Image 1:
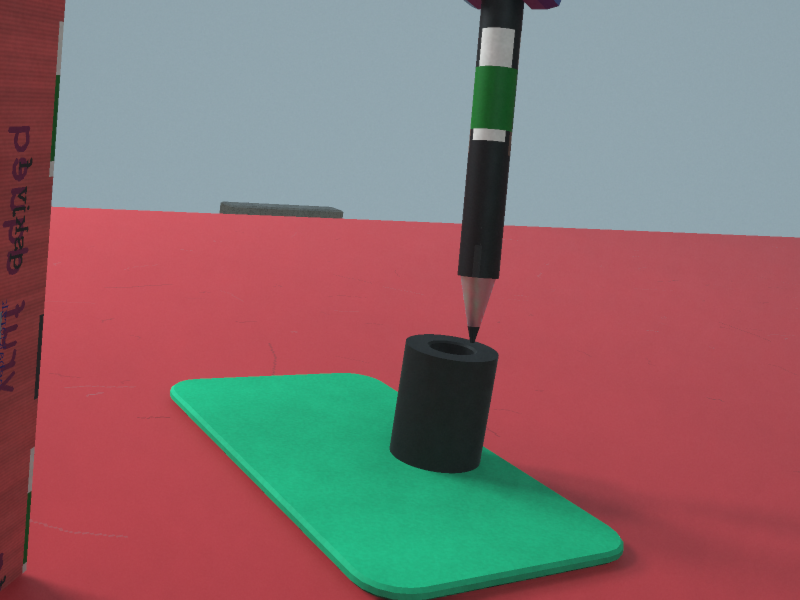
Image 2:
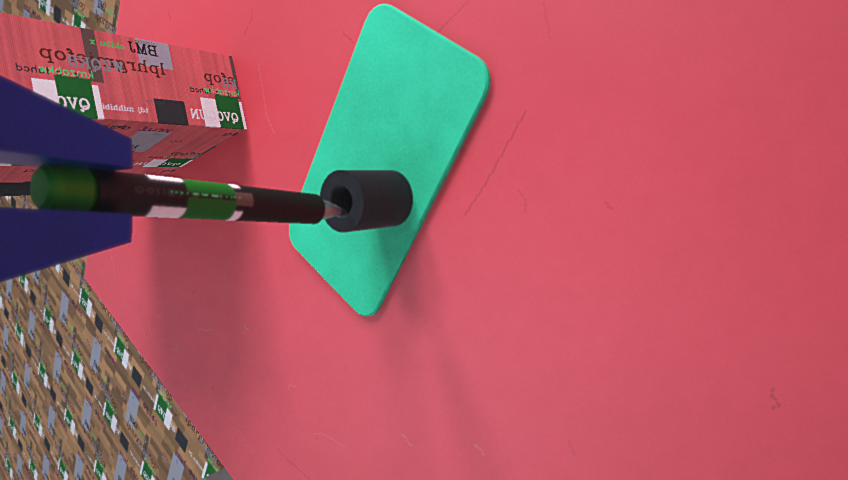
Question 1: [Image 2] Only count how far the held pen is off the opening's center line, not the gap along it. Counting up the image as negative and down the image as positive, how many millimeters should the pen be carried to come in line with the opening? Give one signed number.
-3 mm
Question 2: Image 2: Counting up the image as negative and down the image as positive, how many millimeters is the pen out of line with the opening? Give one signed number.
+3 mm
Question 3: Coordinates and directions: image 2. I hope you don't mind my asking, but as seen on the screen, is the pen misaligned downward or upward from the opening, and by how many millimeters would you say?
Downward, 3 mm
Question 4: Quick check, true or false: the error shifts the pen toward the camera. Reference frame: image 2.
True
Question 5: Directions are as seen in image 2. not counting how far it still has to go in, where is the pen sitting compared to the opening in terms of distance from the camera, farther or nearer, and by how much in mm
nearer, 3 mm
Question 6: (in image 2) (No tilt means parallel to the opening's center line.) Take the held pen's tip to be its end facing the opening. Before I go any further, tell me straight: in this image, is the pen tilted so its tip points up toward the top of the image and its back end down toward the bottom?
No
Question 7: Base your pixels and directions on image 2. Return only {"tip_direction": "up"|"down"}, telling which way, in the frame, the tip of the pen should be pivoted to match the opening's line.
{"tip_direction": "up"}
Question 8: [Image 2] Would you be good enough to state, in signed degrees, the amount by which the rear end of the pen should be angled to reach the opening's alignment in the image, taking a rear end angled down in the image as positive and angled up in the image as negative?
+6.0°
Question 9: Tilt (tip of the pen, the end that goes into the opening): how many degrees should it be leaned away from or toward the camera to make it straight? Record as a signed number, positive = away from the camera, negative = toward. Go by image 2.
-5.8°
